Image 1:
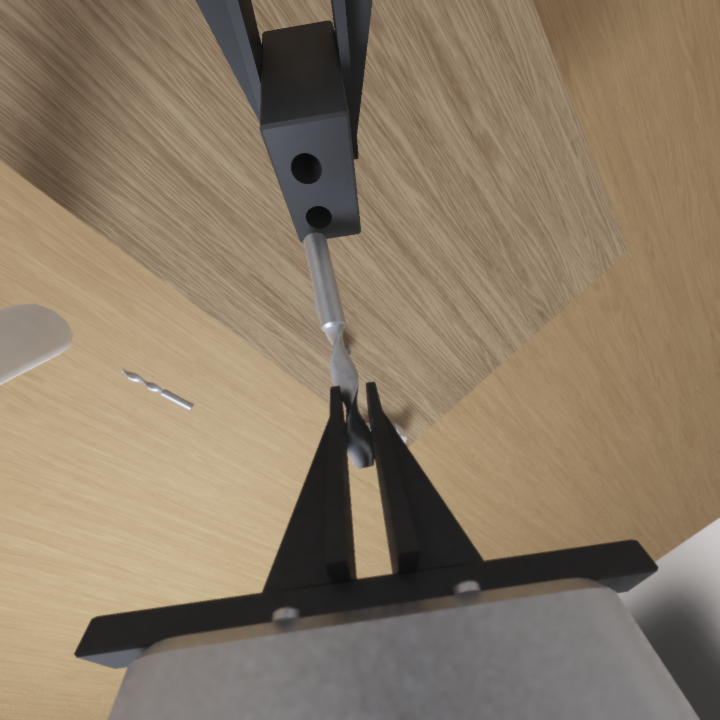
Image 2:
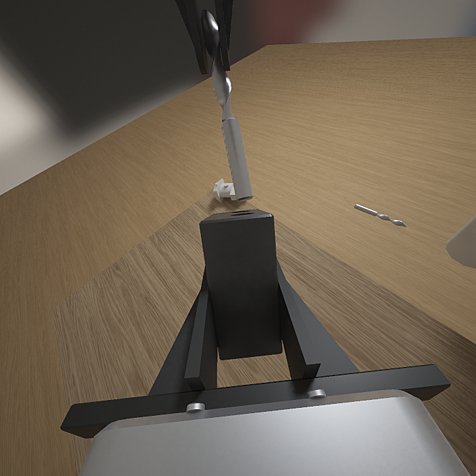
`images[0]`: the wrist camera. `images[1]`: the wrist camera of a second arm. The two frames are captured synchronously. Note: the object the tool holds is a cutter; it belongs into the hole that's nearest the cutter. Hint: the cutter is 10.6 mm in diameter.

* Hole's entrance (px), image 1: (318, 217)
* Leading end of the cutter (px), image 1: (314, 239)
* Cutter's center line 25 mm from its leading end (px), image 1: (325, 286)
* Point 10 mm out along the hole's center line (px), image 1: (320, 234)
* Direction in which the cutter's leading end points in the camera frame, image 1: [-0.23, -0.94, 0.26]
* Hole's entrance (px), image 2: (240, 211)
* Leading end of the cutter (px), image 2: (245, 199)
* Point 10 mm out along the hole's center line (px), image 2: (239, 194)
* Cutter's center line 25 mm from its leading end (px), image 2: (236, 157)
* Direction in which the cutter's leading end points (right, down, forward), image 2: [0.20, 0.97, 0.10]
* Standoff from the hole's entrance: 6.4 mm
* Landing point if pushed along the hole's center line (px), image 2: (246, 210)
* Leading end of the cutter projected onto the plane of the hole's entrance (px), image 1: (313, 229)
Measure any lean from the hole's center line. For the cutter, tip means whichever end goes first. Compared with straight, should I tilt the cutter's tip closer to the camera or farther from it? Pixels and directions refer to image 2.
Farther from the camera.
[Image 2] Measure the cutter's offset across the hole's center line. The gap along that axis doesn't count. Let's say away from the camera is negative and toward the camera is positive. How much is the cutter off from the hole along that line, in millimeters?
-5.7 mm
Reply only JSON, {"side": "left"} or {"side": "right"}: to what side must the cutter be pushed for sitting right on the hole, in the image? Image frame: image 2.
{"side": "left"}
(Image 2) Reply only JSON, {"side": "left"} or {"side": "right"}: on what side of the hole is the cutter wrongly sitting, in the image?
{"side": "right"}
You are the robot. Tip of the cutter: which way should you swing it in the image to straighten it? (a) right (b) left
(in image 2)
b
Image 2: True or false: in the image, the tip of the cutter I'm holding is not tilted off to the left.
True
